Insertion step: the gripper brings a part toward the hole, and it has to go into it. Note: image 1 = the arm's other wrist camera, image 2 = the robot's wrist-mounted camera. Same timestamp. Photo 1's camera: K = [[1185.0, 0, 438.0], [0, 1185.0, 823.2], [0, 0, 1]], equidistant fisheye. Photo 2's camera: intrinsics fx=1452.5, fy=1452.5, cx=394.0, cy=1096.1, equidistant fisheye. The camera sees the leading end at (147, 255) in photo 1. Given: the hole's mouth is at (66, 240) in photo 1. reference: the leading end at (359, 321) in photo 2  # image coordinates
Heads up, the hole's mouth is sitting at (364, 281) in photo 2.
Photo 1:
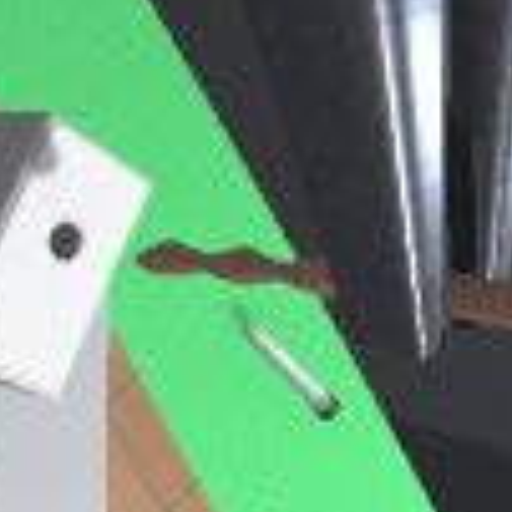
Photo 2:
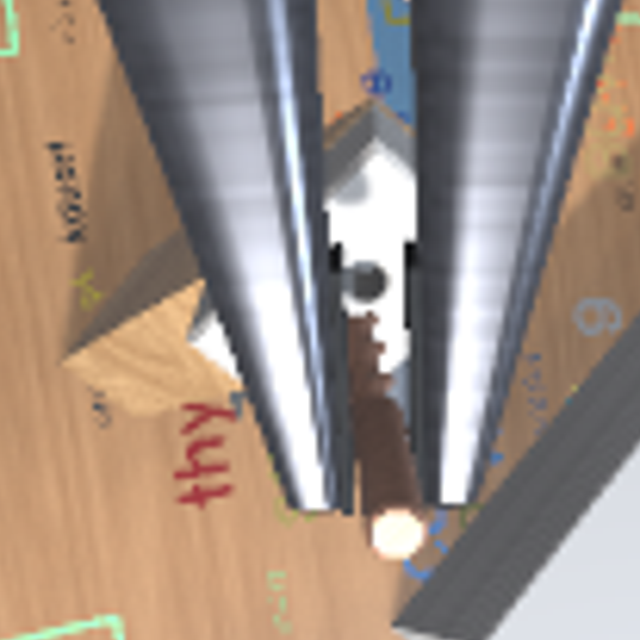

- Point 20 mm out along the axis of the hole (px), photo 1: (187, 259)
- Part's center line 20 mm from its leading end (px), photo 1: (293, 271)
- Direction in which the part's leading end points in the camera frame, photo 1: [-0.84, -0.35, 0.41]
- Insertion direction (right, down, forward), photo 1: [-0.82, -0.41, 0.40]
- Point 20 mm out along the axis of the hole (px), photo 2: (365, 338)
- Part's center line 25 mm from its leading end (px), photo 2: (373, 399)
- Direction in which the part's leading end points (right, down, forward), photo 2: [-0.06, -0.71, 0.70]
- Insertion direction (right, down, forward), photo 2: [-0.02, -0.74, 0.67]
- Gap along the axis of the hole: 14 mm
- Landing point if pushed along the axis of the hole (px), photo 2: (359, 282)
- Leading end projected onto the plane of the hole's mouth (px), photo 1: (63, 242)
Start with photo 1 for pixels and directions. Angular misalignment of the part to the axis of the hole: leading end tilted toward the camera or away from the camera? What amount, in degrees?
Toward, 1°
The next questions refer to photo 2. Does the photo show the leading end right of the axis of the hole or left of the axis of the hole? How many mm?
Left, 1 mm
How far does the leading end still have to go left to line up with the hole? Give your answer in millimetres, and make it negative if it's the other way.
-1
